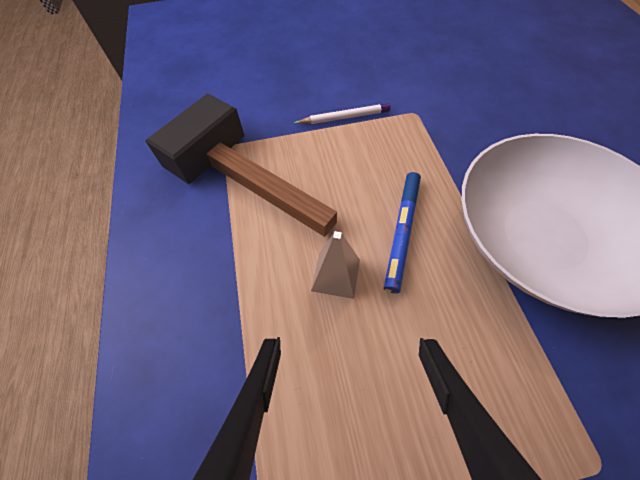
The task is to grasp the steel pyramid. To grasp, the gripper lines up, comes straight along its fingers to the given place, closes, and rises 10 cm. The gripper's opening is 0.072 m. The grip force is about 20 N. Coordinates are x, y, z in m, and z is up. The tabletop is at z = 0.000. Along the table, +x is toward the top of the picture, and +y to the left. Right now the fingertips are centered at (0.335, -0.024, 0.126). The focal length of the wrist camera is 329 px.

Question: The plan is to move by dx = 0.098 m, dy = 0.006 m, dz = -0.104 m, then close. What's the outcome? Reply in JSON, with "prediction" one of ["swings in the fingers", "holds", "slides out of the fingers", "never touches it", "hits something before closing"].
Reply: {"prediction": "holds"}
